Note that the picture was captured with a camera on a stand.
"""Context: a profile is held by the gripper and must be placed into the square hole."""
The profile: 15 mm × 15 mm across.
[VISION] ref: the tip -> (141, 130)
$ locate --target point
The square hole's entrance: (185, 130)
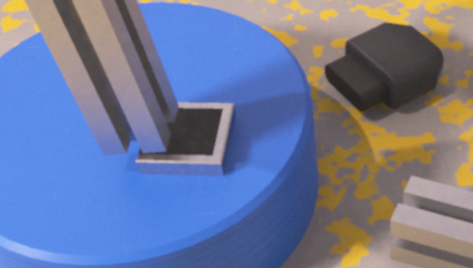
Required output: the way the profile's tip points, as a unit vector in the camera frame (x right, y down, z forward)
[0.20, 0.64, 0.74]
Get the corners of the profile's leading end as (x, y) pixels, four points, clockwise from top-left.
(119, 110), (178, 105), (166, 151), (103, 155)
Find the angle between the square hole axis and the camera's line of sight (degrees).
47 deg
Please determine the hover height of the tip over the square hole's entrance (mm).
2.4 mm
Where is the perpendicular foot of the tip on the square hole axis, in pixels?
(183, 123)
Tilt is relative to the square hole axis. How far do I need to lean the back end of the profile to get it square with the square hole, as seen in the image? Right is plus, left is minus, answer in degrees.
6°
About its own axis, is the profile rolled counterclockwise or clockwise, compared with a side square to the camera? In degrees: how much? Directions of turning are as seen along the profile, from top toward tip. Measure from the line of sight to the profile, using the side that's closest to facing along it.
clockwise, 29 deg
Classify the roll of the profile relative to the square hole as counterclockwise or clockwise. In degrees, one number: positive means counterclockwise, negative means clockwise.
0
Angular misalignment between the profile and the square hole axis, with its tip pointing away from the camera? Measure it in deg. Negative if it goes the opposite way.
-3
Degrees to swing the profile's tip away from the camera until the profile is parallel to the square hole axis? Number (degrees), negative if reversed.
3
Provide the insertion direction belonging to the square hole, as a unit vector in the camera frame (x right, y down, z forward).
[0.07, 0.63, 0.77]
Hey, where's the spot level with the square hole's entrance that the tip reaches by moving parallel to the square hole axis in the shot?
(144, 137)
